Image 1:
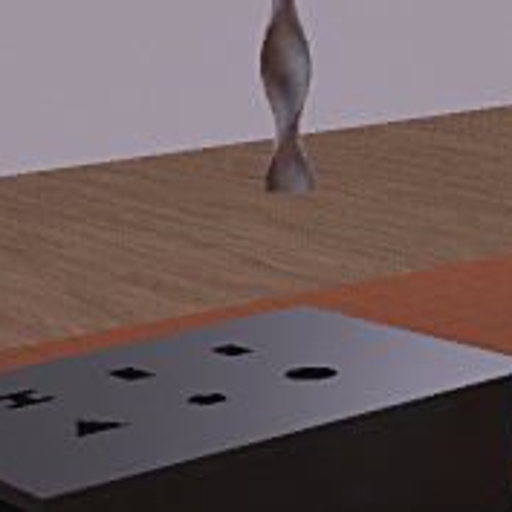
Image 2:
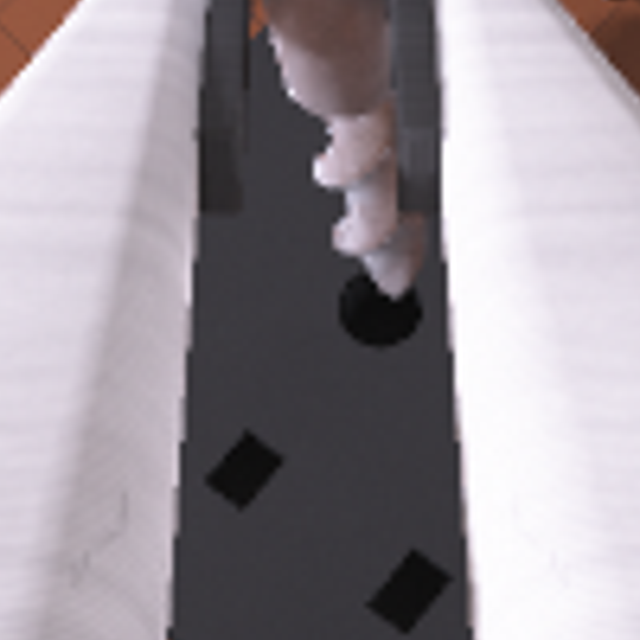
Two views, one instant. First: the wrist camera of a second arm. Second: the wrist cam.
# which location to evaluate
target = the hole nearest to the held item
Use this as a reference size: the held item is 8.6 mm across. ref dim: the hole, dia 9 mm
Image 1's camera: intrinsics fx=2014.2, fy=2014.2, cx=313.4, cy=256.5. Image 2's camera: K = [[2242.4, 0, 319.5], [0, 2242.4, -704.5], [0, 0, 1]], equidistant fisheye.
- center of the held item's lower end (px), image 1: (289, 191)
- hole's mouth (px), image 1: (310, 373)
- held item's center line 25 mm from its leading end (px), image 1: (284, 40)
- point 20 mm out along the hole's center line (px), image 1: (305, 258)
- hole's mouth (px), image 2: (380, 307)
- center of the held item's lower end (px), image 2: (384, 256)
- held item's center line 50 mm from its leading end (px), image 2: (347, 89)
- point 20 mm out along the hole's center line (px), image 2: (385, 262)
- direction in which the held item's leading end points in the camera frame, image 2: [0.08, 0.63, 0.77]
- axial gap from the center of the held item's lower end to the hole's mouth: 31.3 mm
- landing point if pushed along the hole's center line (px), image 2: (375, 328)
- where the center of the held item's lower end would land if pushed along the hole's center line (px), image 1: (298, 372)
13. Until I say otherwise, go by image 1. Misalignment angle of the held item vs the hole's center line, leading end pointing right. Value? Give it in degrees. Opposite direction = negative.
-1
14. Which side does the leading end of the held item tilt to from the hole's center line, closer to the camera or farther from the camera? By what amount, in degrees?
closer, 5°
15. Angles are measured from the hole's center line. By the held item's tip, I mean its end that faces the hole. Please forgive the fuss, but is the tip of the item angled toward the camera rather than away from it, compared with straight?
Yes
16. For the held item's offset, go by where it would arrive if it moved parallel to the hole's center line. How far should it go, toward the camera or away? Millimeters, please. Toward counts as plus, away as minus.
+1.1 mm
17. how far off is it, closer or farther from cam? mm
farther, 1.1 mm
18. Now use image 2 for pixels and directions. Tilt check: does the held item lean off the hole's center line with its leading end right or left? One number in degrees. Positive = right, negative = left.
5
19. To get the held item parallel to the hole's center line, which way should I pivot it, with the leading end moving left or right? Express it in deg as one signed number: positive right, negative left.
-5
